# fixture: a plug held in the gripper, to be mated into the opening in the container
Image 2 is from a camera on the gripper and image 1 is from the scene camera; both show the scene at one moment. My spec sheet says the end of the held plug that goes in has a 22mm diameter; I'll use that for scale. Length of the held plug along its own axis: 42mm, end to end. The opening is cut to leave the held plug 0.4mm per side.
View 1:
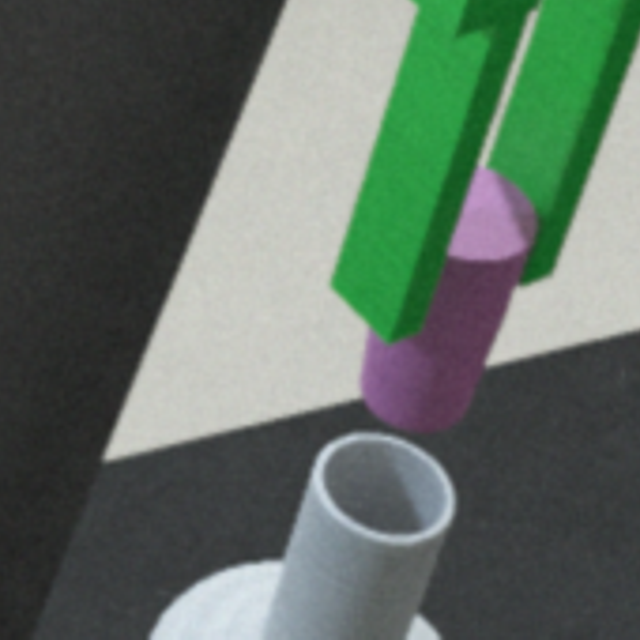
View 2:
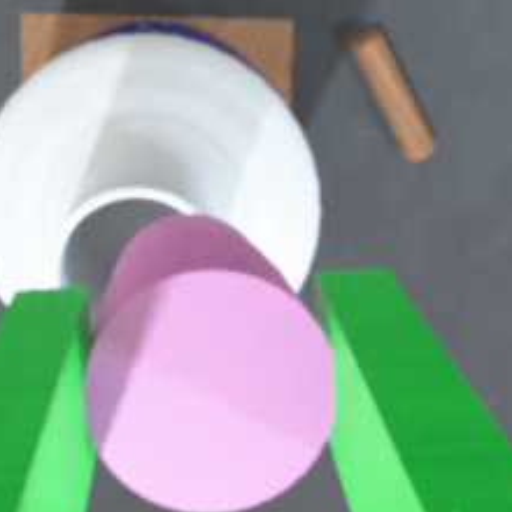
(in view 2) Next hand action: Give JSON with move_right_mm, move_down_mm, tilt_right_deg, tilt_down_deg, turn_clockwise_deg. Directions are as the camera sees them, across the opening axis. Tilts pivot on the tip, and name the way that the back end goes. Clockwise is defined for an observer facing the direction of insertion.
{"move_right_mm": -7.5, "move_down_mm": 4.9, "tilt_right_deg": -2, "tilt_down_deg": -1, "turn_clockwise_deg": 0}
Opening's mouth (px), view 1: (385, 486)
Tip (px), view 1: (413, 391)
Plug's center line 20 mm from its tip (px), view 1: (438, 306)
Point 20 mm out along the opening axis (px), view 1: (412, 406)
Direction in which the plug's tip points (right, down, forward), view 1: [-0.16, 0.82, 0.55]
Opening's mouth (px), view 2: (137, 275)
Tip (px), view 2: (190, 289)
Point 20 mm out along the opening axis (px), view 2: (132, 307)
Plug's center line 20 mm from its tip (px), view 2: (199, 332)
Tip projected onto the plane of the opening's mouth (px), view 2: (189, 241)
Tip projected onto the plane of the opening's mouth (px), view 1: (368, 519)
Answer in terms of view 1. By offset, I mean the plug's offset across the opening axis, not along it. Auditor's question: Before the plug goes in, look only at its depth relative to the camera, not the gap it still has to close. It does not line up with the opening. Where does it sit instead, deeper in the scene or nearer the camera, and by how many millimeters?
Nearer the camera, 9 mm
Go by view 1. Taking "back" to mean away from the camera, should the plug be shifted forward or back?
back
